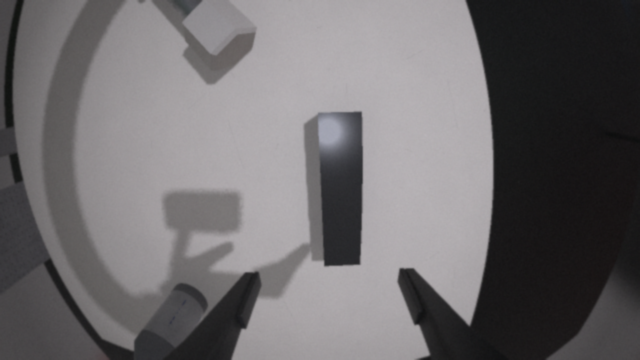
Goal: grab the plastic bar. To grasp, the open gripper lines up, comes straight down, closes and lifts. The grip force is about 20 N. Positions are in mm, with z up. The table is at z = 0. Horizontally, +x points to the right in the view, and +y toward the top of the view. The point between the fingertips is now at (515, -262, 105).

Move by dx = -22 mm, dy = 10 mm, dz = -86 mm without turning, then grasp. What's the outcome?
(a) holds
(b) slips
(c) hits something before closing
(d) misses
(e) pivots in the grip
c

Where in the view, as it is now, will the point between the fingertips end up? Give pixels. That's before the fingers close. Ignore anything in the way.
(299, 197)

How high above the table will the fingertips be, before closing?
19 mm

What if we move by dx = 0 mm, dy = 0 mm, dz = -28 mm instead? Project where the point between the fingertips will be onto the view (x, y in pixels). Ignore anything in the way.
(328, 248)

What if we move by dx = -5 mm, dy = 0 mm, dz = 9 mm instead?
(318, 291)

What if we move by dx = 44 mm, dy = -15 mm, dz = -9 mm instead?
(408, 286)

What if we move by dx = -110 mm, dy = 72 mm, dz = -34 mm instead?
(151, 126)

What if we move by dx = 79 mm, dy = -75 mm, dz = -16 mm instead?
(432, 334)

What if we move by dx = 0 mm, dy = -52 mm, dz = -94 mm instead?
(326, 259)

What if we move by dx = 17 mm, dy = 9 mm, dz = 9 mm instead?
(371, 275)
